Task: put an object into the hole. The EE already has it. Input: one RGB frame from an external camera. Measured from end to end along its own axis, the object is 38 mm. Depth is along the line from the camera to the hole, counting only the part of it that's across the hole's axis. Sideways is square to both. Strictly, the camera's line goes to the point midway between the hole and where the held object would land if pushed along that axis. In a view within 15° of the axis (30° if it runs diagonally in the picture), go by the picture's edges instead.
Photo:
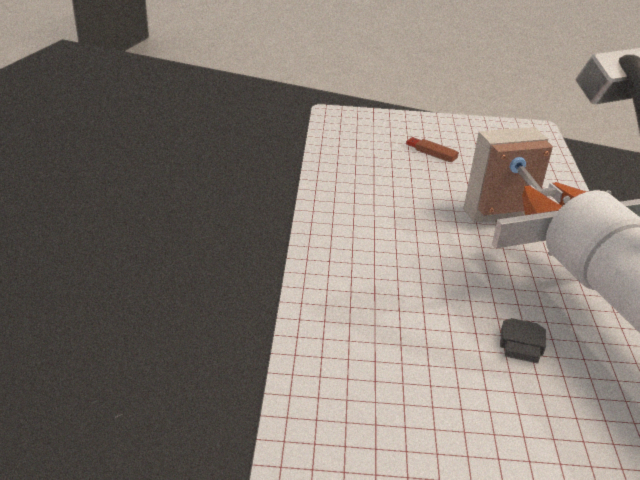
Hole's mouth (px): (518, 166)
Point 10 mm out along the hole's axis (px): (524, 172)
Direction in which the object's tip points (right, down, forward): [-0.18, -0.59, 0.78]
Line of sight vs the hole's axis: 42°
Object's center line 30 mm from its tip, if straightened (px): (539, 188)
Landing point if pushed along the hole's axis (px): (519, 167)
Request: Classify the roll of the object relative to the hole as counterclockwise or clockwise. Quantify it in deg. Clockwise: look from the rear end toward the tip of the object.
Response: Hard to tell from this view: somewhere between 31° clockwise and 8° counterclockwise. I'd look again from closer, or from another side.
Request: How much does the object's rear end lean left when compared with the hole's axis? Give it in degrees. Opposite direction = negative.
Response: 4
